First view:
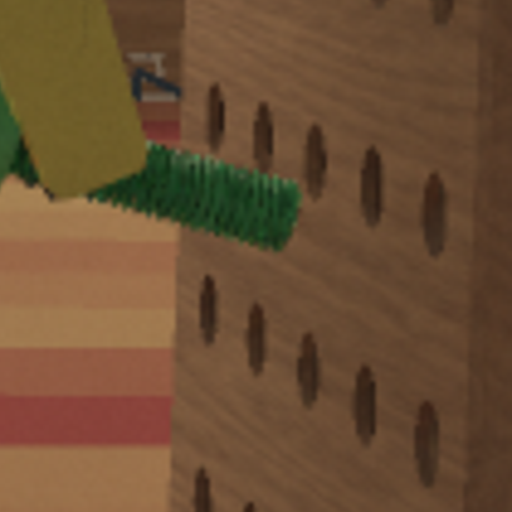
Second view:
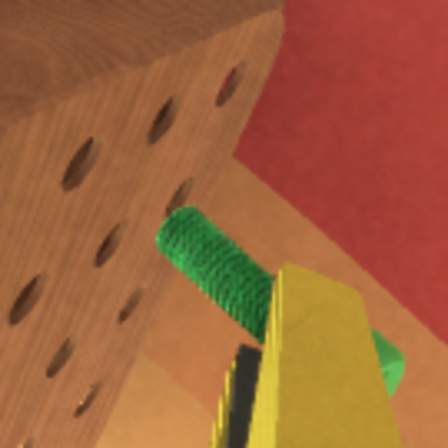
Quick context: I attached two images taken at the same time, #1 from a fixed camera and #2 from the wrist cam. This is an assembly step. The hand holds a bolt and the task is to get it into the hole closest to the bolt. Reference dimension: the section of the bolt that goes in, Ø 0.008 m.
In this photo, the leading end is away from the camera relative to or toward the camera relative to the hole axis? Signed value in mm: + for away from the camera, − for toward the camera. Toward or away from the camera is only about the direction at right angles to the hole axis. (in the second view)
1

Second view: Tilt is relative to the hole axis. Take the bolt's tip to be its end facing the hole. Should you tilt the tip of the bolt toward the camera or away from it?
toward

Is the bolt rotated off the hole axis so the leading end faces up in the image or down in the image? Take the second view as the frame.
up

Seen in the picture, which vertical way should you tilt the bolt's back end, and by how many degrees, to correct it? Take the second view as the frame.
Up, 8°
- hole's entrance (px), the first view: (434, 215)
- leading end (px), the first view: (287, 218)
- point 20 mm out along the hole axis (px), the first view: (249, 217)
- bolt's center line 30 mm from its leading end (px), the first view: (16, 141)
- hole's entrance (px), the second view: (82, 163)
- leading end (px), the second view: (175, 227)
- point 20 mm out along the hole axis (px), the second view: (202, 240)
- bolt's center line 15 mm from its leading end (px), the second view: (250, 295)
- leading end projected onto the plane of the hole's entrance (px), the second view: (82, 166)
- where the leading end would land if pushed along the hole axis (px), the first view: (432, 216)
